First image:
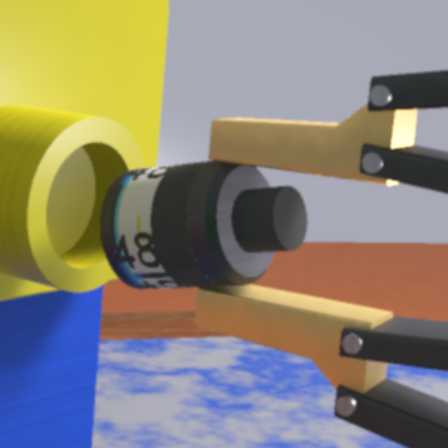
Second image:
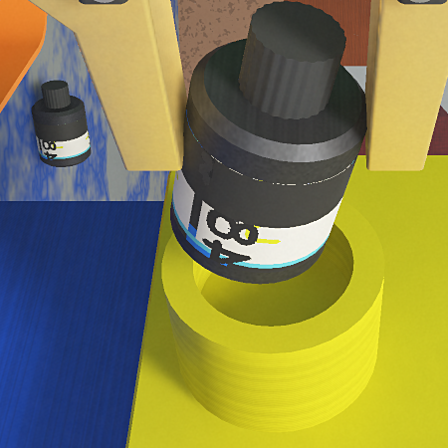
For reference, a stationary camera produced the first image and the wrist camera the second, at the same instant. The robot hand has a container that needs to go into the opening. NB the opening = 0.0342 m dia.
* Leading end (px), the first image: (133, 229)
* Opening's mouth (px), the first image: (91, 205)
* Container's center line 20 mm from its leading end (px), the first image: (195, 225)
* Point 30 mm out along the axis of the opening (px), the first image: (180, 223)
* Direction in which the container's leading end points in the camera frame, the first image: [-0.83, 0.05, 0.56]
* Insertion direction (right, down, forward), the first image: [-0.82, -0.18, 0.55]
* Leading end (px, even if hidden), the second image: (248, 227)
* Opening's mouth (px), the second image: (273, 261)
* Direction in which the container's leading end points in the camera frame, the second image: [-0.22, 0.64, 0.73]
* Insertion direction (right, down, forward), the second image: [0.00, 0.67, 0.74]
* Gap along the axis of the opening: 13 mm
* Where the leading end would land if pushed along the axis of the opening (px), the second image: (251, 269)
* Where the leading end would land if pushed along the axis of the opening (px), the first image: (95, 221)
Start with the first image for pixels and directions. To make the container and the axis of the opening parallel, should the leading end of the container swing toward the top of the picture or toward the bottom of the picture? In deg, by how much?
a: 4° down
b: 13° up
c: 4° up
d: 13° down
b
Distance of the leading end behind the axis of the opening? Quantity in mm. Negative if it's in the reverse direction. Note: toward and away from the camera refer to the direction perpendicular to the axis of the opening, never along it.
3
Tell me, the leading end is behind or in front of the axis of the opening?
Behind
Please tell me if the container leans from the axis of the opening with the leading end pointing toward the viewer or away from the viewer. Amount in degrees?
Away, 2°
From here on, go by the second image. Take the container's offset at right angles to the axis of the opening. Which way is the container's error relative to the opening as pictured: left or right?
Left
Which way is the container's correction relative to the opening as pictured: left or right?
Right
